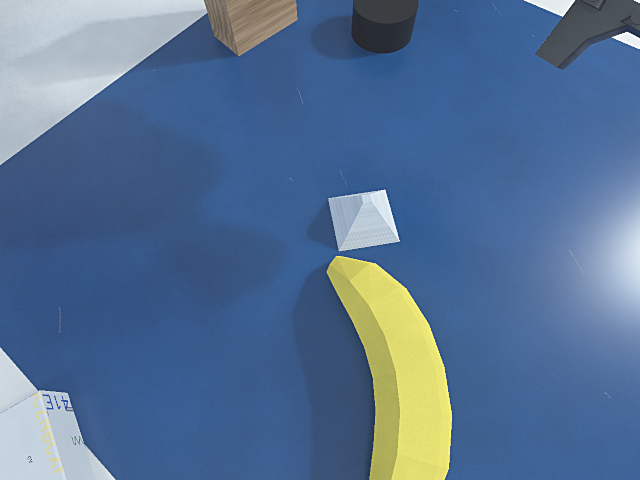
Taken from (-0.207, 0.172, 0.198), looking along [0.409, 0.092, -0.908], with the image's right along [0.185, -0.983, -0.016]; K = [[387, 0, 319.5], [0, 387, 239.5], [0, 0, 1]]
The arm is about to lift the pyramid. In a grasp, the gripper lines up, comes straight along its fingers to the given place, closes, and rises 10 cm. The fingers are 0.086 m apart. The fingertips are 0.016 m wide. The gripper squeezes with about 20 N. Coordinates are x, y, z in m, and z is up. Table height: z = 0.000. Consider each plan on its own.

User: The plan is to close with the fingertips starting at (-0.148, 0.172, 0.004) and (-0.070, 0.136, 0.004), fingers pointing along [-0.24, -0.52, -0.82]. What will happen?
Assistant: A finger hits the banana on the way in.

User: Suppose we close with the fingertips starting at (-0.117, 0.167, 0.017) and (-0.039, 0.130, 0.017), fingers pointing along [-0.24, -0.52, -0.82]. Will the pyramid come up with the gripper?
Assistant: No.
